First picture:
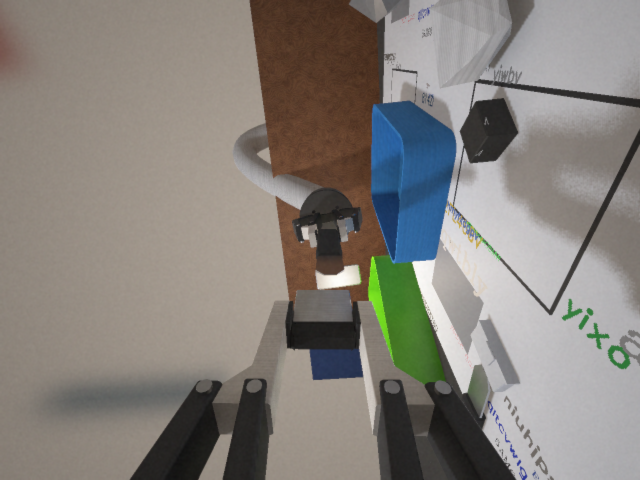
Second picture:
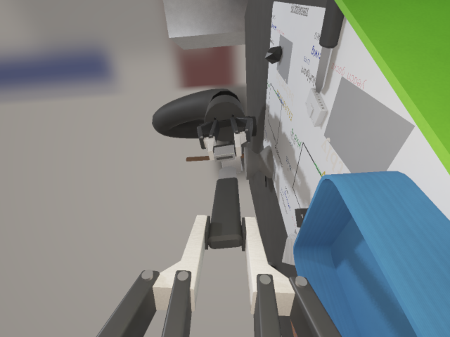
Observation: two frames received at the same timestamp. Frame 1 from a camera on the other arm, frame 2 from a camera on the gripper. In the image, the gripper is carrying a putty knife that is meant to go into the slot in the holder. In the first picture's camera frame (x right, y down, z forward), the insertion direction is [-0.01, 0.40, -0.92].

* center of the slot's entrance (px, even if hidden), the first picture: (323, 297)
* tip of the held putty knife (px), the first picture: (330, 274)
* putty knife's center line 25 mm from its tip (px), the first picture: (329, 262)
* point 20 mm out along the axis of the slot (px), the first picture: (323, 277)
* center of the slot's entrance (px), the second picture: (224, 157)
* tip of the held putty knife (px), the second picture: (227, 166)
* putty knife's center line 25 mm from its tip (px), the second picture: (227, 175)
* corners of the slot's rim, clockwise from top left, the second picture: (216, 157), (232, 155), (232, 157), (216, 160)
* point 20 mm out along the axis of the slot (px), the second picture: (224, 165)
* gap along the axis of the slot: 28.6 mm
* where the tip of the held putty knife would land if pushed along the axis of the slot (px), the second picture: (227, 155)
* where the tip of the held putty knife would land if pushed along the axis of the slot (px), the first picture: (331, 302)
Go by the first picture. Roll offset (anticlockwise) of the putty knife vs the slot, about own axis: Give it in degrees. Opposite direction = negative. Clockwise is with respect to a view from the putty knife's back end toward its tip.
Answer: -1
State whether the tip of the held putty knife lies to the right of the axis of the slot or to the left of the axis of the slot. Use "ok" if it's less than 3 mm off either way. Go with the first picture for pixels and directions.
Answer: right
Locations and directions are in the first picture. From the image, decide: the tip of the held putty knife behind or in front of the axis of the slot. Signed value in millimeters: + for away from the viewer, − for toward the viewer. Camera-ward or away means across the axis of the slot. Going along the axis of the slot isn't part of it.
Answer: 3.5
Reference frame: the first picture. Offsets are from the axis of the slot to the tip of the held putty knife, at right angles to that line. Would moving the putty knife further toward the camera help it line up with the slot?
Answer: Yes
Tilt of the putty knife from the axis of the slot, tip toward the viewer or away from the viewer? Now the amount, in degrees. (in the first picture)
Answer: 10° toward
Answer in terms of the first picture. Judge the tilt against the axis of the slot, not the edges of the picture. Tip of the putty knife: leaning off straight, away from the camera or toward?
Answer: Toward
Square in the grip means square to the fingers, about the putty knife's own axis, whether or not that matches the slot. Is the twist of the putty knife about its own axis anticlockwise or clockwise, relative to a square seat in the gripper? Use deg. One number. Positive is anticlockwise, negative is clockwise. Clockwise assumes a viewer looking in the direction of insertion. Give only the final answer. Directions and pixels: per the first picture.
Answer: 10
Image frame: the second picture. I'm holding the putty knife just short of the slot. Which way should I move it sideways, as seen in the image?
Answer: Left.
